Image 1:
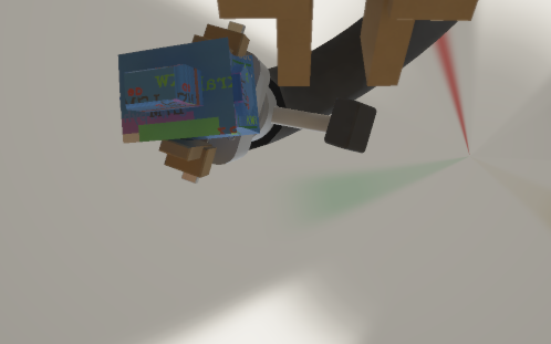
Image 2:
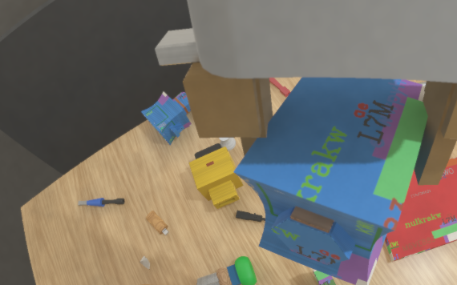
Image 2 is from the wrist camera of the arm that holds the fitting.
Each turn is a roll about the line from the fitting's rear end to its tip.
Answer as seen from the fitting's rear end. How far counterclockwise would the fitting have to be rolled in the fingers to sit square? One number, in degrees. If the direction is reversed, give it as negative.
23
